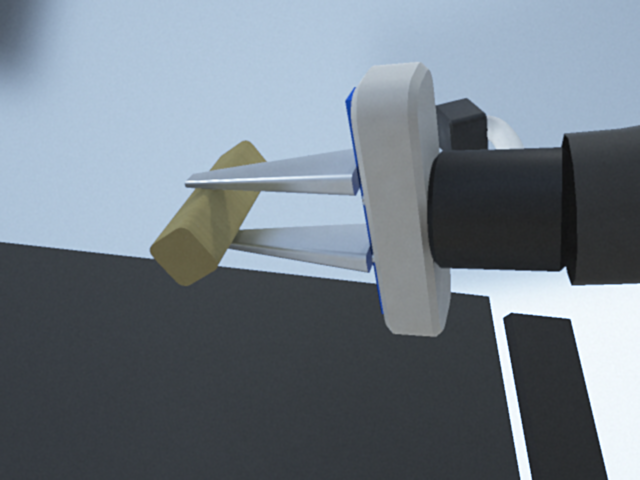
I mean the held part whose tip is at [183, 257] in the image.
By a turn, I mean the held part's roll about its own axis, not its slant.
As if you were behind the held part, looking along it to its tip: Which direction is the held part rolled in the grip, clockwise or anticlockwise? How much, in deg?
27° clockwise

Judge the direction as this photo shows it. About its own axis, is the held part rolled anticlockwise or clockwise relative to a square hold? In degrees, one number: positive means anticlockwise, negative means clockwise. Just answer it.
27

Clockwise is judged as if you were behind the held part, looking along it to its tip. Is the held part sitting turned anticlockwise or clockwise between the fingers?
clockwise
